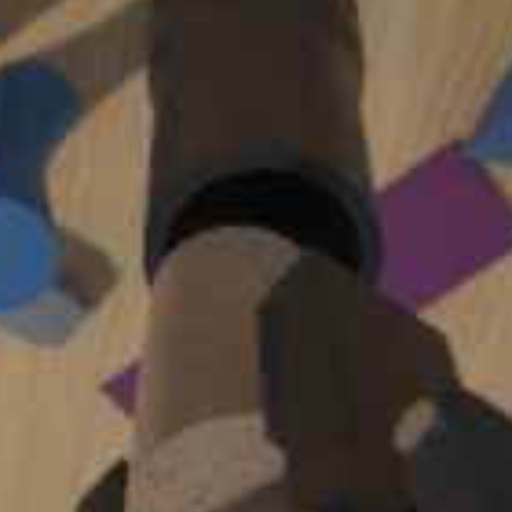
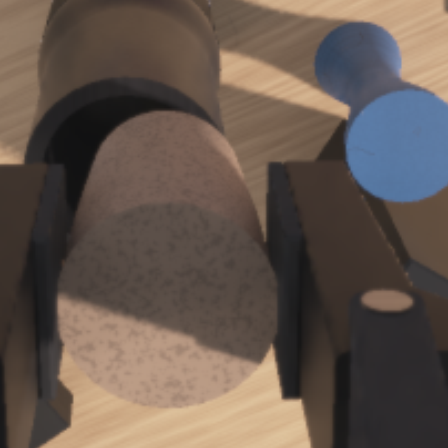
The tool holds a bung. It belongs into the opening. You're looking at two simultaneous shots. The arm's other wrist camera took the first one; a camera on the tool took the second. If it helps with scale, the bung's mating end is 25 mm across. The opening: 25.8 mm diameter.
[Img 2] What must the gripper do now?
Shift the bung 5.9 mm left. Then push it straight in.
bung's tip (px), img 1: (236, 300)
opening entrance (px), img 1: (262, 256)
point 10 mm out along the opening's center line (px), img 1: (263, 297)
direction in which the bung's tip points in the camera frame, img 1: [0.00, -0.52, 0.85]
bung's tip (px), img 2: (165, 182)
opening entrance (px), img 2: (126, 176)
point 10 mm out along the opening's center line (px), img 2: (125, 201)
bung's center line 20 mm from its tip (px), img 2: (166, 232)
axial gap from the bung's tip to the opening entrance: 3.1 mm
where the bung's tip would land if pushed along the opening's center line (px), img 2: (165, 174)
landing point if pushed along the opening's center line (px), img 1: (236, 288)
